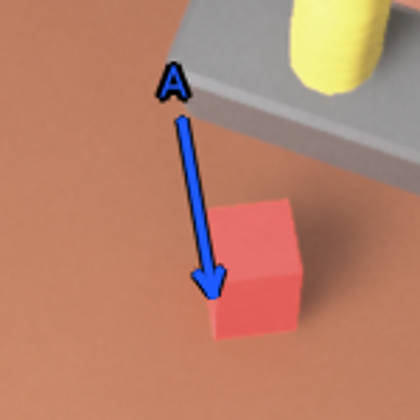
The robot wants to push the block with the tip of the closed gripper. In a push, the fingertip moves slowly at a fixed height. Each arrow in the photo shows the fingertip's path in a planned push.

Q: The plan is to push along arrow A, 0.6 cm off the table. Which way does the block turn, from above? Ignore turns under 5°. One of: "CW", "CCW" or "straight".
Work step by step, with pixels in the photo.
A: The push goes from [182, 120] to [212, 294].
In the photo, it goes mostly down.
The center of mass is at [250, 271]. Projected to the push's height, it's at [249, 286].
The push's line passes left of the center of mass.
Pushing down, left of the center of mass, turns it counterclockwise.
Answer: CCW
